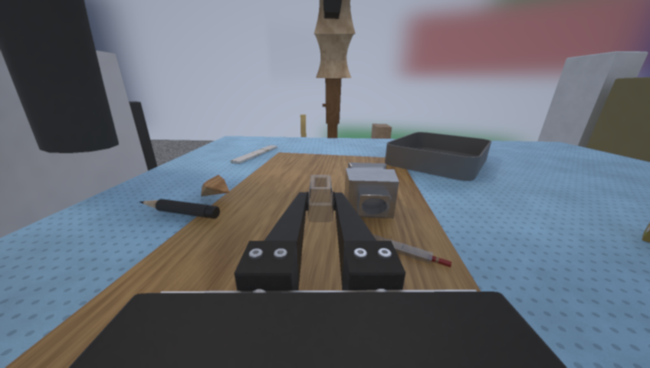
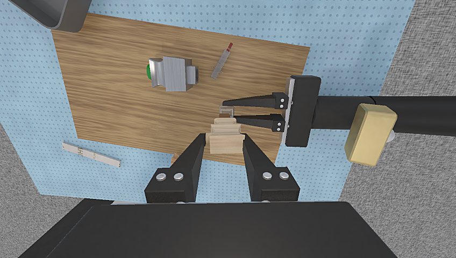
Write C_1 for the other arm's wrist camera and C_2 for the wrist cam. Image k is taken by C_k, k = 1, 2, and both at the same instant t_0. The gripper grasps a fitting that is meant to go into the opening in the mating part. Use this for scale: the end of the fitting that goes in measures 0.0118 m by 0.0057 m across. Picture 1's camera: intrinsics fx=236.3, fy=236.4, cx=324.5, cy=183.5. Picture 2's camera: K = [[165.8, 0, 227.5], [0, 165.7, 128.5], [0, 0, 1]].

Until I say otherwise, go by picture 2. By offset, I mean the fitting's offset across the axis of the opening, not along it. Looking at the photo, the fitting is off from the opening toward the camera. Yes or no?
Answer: Yes
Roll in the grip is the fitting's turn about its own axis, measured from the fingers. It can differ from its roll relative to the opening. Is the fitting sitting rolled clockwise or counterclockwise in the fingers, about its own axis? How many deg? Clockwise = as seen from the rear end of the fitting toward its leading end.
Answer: Unclear from this view: probably between 15 degrees clockwise and 14 degrees counterclockwise. I'd look again from closer, or from another side.
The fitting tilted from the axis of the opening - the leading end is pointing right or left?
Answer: left
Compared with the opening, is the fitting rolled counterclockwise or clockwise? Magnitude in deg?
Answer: Unclear from this view: probably between 20 degrees clockwise and 8 degrees counterclockwise. A closer look or another angle would help.
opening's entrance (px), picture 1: (320, 181)
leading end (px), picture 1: (332, 135)
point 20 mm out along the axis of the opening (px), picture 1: (320, 151)
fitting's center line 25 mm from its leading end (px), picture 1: (332, 90)
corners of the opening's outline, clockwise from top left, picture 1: (315, 176), (326, 176), (326, 186), (314, 186)
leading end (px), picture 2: (224, 115)
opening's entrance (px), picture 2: (226, 113)
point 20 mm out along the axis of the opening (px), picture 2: (227, 118)
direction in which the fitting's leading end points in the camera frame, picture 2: [-0.06, -0.41, 0.91]
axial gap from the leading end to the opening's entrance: 28.4 mm
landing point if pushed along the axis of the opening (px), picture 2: (224, 109)
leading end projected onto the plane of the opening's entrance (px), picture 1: (331, 178)
